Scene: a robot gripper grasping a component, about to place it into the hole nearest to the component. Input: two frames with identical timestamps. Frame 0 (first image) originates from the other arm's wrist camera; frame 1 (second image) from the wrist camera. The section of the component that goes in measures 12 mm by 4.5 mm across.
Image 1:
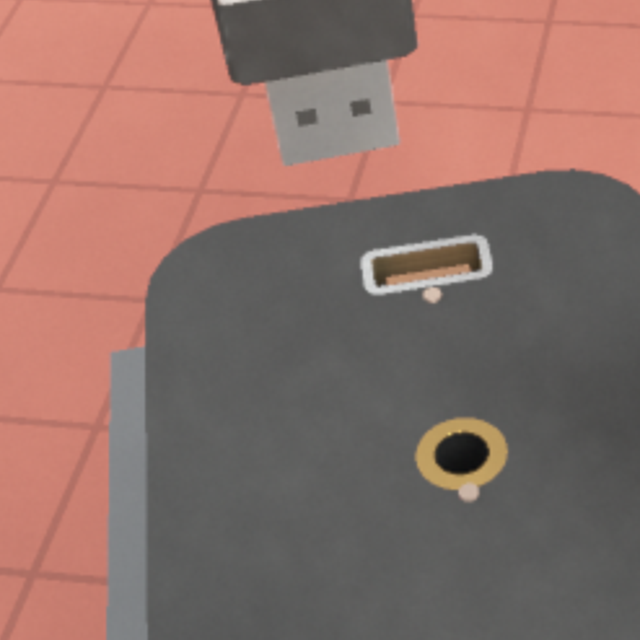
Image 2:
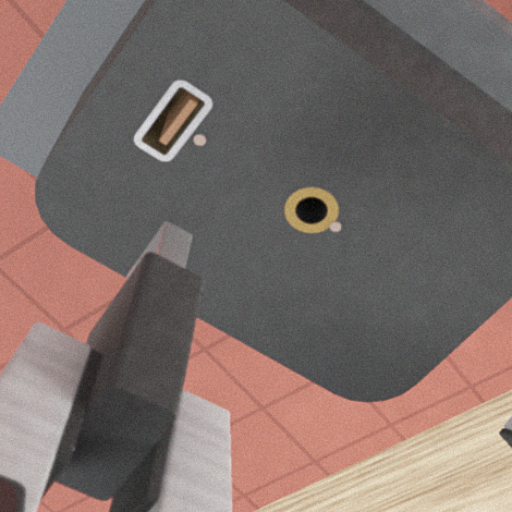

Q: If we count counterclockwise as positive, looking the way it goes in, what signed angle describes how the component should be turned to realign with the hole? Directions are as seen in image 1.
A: -3°
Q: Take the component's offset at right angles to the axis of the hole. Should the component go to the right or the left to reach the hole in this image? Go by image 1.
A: The right
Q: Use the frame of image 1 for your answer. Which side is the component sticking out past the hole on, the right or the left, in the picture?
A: left
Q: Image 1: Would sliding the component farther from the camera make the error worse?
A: No
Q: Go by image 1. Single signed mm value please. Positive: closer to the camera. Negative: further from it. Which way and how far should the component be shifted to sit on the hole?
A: -6.3
